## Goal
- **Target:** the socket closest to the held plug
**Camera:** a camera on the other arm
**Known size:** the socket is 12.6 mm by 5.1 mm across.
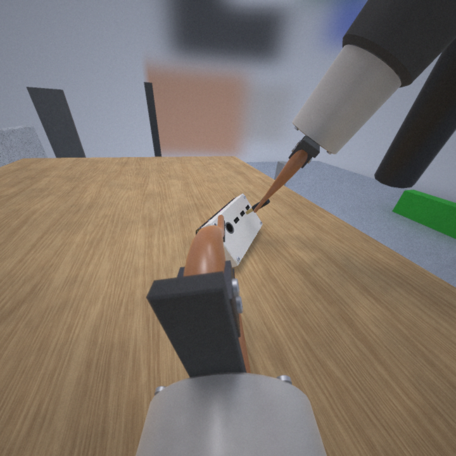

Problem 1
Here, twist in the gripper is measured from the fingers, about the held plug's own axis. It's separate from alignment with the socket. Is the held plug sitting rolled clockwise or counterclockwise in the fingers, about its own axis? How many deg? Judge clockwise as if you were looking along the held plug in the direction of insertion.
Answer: Hard to tell from this view: probably between 43 degrees clockwise and 13 degrees counterclockwise. A closer look or another angle would help.
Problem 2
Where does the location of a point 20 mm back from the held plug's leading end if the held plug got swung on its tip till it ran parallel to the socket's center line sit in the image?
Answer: (258, 206)
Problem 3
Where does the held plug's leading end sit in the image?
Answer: (247, 212)
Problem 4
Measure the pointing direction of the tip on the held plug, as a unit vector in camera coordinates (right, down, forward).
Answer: [-0.73, 0.41, 0.55]
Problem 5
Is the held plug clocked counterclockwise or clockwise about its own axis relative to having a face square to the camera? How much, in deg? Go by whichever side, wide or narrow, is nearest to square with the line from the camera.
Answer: Unclear from this view: probably between 30 degrees clockwise and 25 degrees counterclockwise. I'd look again from closer, or from another side.
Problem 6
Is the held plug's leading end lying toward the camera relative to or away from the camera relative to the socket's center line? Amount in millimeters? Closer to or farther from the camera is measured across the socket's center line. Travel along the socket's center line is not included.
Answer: Hard to tell from this view: probably between 3 mm toward and 10 mm away. I'd look again from closer, or from another side.
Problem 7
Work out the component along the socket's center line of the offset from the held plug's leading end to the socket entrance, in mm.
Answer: 5
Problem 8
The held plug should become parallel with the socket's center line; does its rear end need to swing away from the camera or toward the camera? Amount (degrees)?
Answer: 4 degrees toward
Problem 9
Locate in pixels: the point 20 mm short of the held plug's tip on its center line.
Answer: (258, 205)
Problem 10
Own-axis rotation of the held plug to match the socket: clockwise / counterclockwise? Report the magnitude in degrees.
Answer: Unclear from this view: somewhere between 30 degrees clockwise and 25 degrees counterclockwise. I'd look again from closer, or from another side.
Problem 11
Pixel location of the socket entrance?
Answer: (242, 213)
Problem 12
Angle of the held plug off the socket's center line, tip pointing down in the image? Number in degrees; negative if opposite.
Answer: +2
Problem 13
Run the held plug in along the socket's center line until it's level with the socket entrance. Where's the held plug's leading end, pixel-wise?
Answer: (244, 213)
